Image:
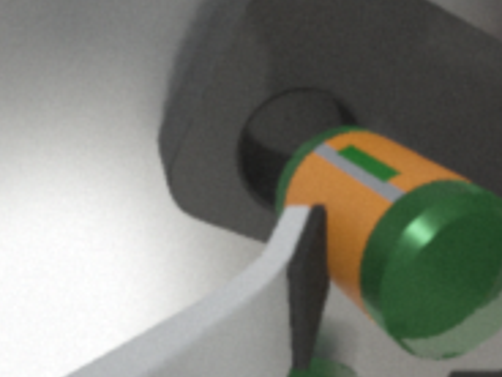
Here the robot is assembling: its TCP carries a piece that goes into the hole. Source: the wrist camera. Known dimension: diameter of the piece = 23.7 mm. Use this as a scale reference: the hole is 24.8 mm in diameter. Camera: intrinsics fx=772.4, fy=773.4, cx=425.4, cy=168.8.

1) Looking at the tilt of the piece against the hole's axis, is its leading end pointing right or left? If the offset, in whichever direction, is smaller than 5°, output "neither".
left

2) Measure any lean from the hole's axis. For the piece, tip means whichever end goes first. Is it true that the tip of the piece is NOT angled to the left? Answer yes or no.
no

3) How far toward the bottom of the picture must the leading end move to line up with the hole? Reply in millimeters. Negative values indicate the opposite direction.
0
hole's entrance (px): [305, 154]
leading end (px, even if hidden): [337, 191]
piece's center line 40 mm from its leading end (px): [465, 282]
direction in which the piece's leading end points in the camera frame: [-0.51, -0.27, 0.81]
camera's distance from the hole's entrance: 15.5 cm
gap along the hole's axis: 23 mm
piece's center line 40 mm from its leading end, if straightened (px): [423, 289]
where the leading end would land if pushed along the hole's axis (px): [306, 155]
